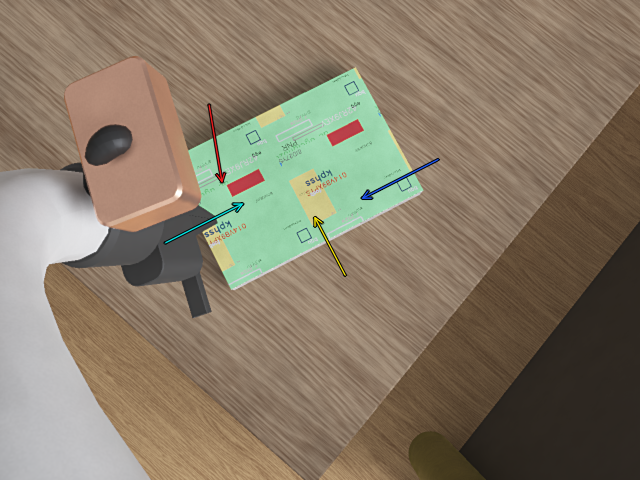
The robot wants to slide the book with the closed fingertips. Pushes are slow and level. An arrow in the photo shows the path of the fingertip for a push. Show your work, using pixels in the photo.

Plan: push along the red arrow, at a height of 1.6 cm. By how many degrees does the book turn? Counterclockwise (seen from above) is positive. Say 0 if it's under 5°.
Center of mass: (295, 178)
Path: (209, 104) to (221, 181)
Looking along the push, its line passes 7.3 cm right of the center of mass.
Pushing on the right turns it counterclockwise.
Answer: 18
